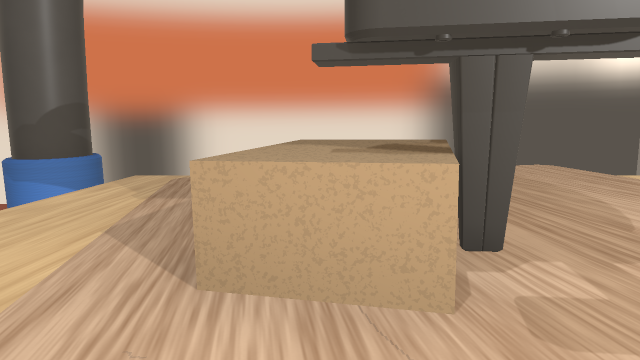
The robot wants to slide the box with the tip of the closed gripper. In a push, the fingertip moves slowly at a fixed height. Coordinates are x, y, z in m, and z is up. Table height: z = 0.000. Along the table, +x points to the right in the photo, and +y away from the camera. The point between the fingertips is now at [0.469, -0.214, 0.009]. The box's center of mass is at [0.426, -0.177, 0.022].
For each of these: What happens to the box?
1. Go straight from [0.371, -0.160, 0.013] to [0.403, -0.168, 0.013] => It slides along with almost no turn.
